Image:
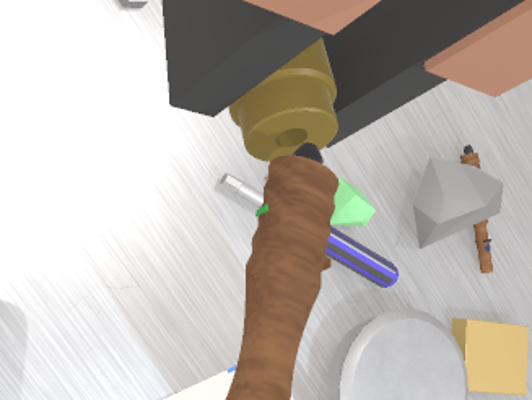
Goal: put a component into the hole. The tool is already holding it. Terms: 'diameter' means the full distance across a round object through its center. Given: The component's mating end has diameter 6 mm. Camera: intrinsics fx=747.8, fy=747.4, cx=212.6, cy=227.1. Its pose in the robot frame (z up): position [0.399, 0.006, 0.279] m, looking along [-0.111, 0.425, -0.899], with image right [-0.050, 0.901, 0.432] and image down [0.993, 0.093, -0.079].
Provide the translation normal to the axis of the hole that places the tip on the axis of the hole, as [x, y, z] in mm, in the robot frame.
[1.0, -1.5, -2.2]

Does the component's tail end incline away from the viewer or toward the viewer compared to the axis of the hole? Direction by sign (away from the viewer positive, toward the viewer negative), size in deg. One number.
-8

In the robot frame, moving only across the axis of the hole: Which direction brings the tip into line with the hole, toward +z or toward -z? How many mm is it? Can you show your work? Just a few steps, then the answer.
Move to the right ≈ -2.7 mm, along [-0.27, 0.78, 0.56]
Move away from the viewer ≈ 1.0 mm, along [0.29, 0.62, -0.73]
z: -2.7 × 0.56 + 1.0 × -0.73 = -2.2 mm
Answer: 2.2 mm -z

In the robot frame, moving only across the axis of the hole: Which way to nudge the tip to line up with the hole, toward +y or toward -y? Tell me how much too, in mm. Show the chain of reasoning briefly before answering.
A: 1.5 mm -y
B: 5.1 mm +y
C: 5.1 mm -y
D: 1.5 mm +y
Move to the right ≈ -2.7 mm, along [-0.27, 0.78, 0.56]
Move away from the viewer ≈ 1.0 mm, along [0.29, 0.62, -0.73]
y: -2.7 × 0.78 + 1.0 × 0.62 = -1.5 mm
Answer: A

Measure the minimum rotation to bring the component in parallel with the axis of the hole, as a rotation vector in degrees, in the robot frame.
[-8, -6, 19]

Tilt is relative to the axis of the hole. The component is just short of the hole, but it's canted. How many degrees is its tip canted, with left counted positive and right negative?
-20°

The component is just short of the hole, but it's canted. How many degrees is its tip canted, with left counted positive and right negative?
-20°
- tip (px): [309, 148]
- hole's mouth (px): [291, 138]
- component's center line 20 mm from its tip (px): [290, 242]
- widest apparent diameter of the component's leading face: 19 px
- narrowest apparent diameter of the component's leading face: 11 px
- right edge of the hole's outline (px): [307, 133]
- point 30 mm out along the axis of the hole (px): [327, 285]
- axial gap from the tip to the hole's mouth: 3.7 mm
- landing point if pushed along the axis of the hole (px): [305, 131]
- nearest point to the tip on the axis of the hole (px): [295, 154]
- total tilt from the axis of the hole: 22°
